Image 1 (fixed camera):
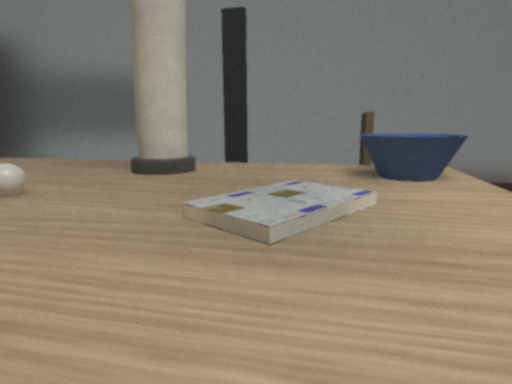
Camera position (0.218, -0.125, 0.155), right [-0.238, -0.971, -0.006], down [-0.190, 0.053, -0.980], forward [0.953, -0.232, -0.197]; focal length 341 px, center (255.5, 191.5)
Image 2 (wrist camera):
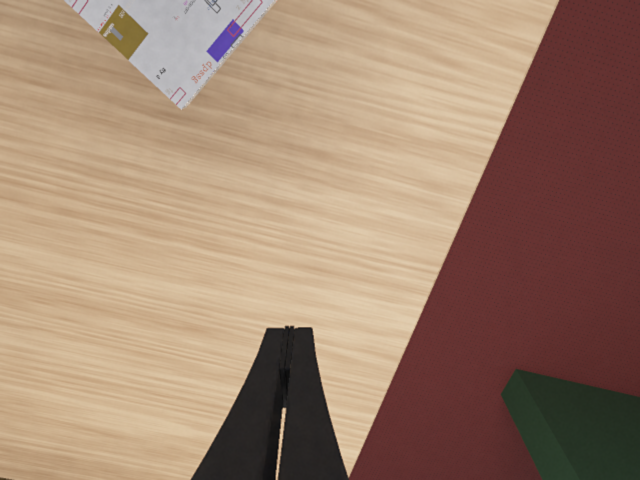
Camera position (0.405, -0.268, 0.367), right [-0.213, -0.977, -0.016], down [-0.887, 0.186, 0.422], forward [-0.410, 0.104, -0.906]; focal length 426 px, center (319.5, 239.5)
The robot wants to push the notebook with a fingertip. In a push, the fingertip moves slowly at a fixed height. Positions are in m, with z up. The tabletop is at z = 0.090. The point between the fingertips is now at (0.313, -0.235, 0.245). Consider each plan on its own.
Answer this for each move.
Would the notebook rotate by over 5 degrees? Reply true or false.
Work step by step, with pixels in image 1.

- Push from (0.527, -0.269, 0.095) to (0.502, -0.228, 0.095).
Center of mass: (285, 203)
Path: (322, 184) to (292, 191)
Looking along the push, its line passes 0.026 m right of the center of mass.
Pushing on the right turns it counterclockwise.
Answer: true

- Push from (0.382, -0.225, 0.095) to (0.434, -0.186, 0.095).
Center of mass: (285, 203)
Path: (360, 232) to (268, 213)
Looking along the push, its line passes 0.030 m left of the center of mass.
Pushing on the left turns it clockwise.
Answer: true
